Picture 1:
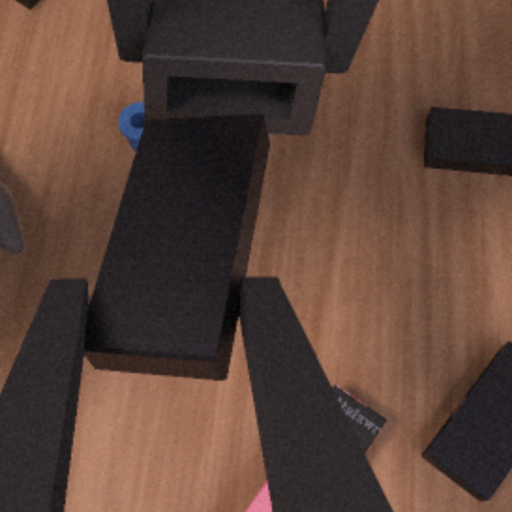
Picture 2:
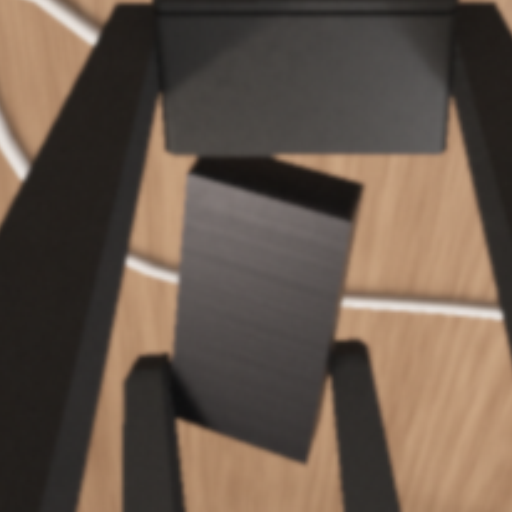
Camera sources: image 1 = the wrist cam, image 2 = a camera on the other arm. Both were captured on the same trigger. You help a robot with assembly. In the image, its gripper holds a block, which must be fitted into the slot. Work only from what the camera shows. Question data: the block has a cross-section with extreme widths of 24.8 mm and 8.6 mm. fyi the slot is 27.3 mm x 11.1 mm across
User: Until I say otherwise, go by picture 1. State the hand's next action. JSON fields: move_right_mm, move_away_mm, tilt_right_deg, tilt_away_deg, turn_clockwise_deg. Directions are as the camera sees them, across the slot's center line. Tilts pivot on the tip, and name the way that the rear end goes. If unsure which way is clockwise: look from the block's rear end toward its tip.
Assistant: {"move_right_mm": 4.1, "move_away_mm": 1.8, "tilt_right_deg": 7, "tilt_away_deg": 0, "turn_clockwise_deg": 16}
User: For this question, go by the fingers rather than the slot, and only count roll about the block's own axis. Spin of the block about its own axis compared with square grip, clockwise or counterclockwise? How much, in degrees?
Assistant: counterclockwise, 16°
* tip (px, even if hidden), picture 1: (208, 128)
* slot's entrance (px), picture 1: (229, 98)
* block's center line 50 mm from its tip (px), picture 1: (155, 343)
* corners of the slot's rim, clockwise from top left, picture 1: (167, 75), (297, 83), (289, 119), (166, 112)
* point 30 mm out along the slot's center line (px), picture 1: (222, 210)
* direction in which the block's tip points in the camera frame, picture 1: [0.23, -0.83, 0.51]
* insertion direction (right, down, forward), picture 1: [0.11, -0.85, 0.52]
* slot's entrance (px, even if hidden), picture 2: (304, 107)
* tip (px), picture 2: (276, 175)
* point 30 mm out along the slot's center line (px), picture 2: (305, 264)
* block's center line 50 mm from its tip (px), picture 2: (246, 405)
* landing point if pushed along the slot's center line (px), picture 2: (275, 115)
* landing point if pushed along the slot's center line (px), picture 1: (211, 91)
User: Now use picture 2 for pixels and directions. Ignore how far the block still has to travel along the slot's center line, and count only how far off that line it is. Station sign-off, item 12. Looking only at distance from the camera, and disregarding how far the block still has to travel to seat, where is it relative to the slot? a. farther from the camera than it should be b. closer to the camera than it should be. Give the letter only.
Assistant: b
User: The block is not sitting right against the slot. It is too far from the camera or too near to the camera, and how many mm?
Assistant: Too near to the camera, by 1.7 mm.
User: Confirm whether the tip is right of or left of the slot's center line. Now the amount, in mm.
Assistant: left, 4.1 mm
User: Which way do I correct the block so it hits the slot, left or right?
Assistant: right
